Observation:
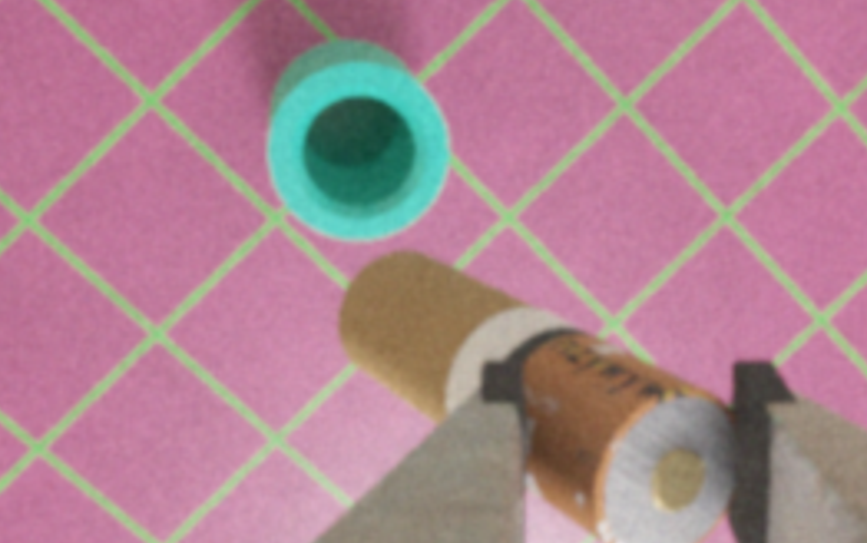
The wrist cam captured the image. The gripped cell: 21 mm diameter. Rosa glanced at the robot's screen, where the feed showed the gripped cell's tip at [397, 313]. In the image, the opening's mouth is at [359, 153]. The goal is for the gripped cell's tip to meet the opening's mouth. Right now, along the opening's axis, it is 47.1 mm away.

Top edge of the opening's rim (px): [358, 95]
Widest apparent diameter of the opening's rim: 116 px
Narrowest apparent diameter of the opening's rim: 113 px
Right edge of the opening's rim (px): [417, 151]
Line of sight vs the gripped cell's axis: 31°
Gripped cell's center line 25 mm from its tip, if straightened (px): [413, 368]
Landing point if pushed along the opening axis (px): [376, 240]
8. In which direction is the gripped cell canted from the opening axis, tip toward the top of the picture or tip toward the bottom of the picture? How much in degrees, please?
0°
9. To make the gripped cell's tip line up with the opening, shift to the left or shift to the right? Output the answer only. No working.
Left
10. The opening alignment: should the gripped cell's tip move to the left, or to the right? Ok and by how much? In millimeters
2.7 mm left
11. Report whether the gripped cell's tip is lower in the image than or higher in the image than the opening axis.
Lower
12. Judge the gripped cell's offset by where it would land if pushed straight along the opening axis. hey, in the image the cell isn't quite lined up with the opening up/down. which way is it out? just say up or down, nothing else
down
